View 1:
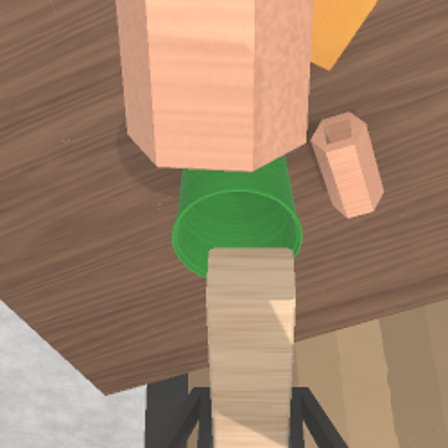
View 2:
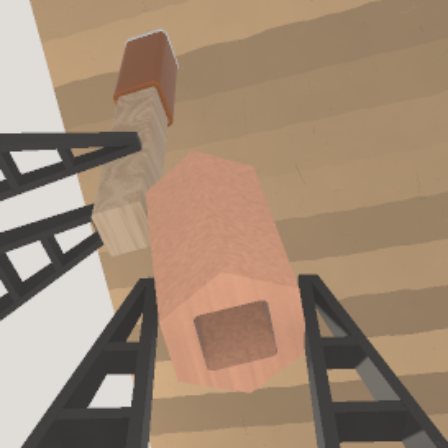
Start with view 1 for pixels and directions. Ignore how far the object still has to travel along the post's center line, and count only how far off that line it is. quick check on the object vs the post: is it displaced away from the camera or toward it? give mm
away from the camera, 23 mm

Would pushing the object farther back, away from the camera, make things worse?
Yes

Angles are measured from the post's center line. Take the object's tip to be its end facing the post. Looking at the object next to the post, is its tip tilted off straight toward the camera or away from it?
Its tip is tilted off toward the camera.

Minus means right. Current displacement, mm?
5 mm

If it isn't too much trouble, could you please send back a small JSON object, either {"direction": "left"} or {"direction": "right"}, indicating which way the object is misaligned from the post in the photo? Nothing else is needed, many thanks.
{"direction": "left"}

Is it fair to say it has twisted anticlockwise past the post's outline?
No

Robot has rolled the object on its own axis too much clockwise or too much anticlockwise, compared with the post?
clockwise

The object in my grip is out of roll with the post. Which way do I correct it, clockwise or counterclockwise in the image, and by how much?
Counterclockwise, by 6.0°.
